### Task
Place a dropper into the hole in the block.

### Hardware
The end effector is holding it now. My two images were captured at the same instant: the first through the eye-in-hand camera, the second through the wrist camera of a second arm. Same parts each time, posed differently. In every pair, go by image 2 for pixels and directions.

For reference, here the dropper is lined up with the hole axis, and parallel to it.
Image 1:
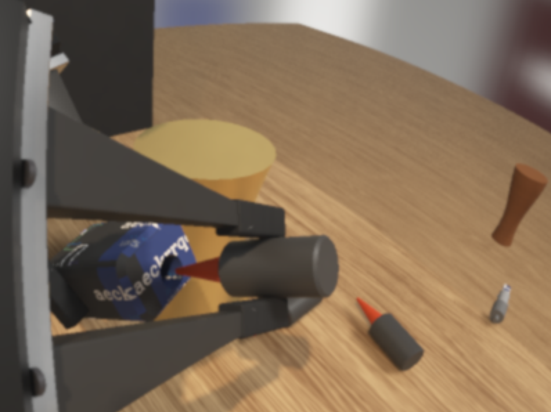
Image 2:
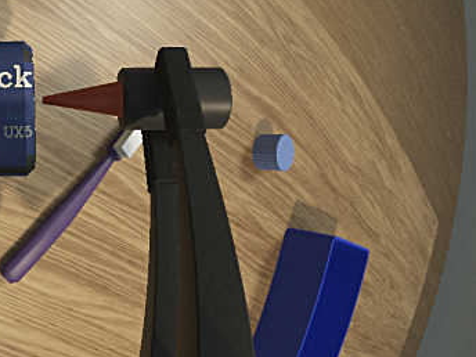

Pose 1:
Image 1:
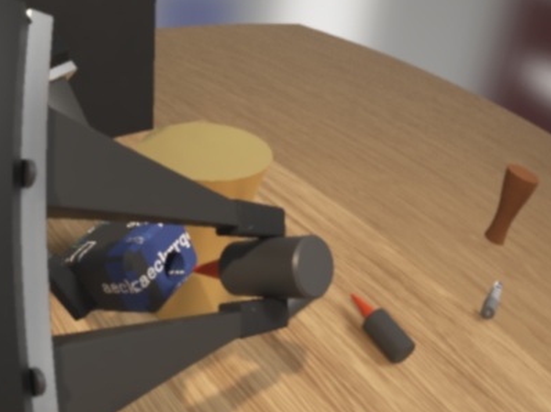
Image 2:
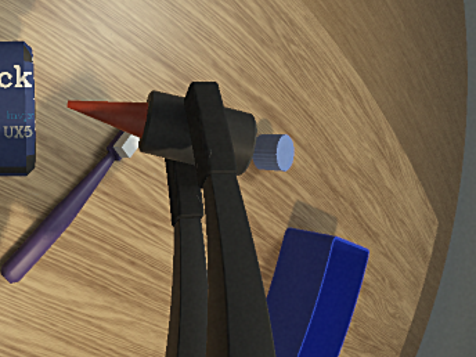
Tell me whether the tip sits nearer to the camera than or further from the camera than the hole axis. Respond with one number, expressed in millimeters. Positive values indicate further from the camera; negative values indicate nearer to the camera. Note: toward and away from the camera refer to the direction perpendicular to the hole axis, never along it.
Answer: 1.2
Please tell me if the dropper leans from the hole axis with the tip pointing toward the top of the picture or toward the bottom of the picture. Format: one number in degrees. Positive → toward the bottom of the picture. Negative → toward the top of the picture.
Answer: -12
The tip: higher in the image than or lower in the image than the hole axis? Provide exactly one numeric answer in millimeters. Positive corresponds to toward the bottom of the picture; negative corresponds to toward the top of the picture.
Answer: 1.3
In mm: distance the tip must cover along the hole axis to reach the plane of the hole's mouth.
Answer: 10.8 mm

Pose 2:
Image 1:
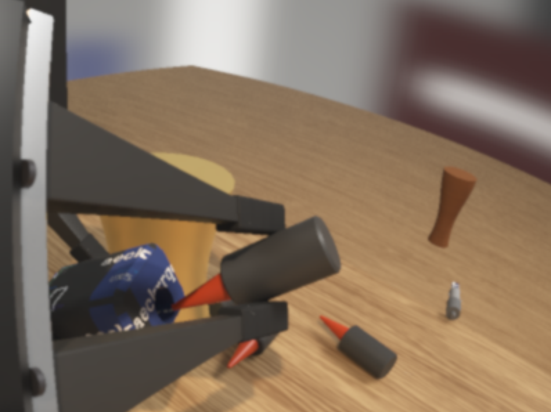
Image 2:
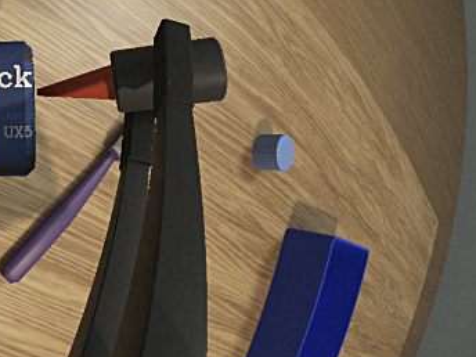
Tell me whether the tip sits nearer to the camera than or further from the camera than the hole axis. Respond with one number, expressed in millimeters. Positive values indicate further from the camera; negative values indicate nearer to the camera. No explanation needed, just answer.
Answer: 3.8
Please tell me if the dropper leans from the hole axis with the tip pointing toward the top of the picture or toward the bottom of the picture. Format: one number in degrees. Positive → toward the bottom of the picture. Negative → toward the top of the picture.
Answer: 6
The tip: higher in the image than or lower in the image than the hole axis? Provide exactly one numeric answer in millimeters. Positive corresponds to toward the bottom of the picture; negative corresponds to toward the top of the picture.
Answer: -2.5
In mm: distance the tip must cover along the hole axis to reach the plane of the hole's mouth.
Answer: 0.8 mm
